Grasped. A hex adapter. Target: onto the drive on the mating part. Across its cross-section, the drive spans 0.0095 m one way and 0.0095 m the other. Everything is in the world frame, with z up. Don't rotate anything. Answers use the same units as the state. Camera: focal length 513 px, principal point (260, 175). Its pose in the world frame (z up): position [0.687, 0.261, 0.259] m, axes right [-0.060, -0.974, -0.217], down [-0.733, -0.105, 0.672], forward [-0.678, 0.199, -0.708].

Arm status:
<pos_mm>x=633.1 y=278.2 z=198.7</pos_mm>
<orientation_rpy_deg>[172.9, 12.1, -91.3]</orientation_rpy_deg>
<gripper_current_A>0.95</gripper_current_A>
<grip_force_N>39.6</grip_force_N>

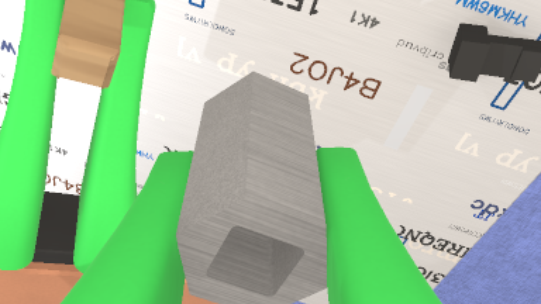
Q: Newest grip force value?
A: 39.6 N
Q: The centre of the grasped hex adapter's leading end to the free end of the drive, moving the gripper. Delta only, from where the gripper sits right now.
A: x=14.2 y=26.7 z=7.6
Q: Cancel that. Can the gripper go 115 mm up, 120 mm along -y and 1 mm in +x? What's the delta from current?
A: x=1.0 y=-120.0 z=115.0
